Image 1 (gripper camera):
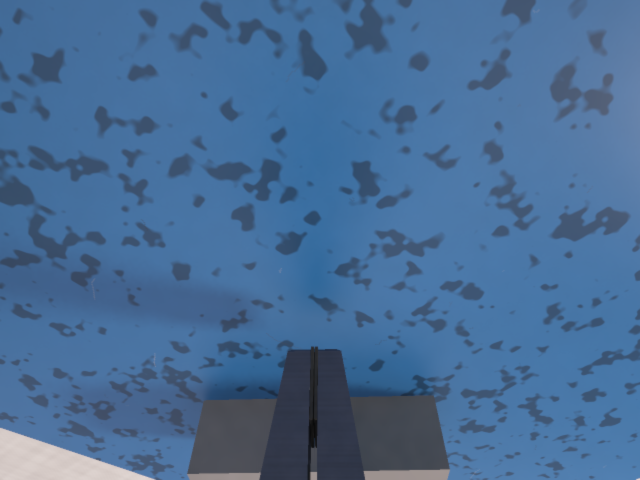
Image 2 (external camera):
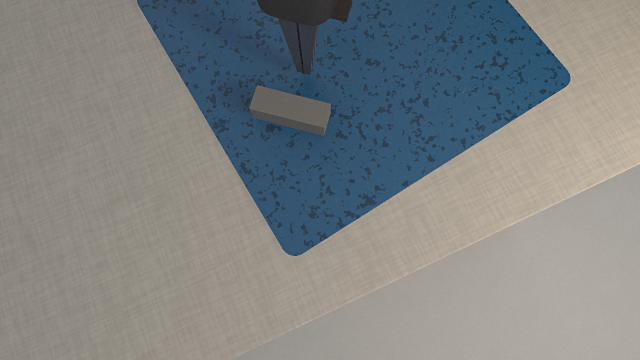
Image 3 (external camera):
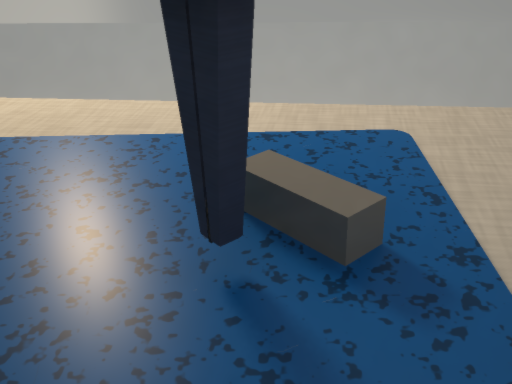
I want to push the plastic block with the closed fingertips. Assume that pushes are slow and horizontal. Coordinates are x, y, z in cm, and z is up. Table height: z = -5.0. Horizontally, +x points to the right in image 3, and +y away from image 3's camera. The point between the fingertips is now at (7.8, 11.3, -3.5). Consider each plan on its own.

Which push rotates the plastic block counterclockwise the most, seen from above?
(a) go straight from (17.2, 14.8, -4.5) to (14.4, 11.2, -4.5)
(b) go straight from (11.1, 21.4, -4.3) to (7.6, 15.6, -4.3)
(b)

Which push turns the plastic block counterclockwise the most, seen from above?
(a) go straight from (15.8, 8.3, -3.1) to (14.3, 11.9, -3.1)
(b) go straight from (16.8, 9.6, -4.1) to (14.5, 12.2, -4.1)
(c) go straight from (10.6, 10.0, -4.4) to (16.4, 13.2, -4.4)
(c)

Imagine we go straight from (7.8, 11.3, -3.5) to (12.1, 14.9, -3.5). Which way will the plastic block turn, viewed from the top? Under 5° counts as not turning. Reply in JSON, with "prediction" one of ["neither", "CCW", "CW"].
{"prediction": "neither"}

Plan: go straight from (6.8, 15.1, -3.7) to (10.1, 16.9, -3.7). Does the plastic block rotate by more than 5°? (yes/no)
yes

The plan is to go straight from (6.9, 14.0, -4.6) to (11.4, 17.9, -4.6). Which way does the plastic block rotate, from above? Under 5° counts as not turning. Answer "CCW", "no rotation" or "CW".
CW

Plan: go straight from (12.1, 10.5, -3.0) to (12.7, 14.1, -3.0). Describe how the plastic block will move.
It slides, and turns counterclockwise by about 15° (seen from above).

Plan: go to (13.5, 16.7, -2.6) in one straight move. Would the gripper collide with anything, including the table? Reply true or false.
true

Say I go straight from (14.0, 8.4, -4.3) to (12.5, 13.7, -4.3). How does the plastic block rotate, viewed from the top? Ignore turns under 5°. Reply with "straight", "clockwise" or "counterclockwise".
counterclockwise

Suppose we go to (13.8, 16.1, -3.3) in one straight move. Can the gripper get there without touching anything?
No

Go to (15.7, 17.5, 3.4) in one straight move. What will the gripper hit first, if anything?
Nothing

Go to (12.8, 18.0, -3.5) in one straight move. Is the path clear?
No
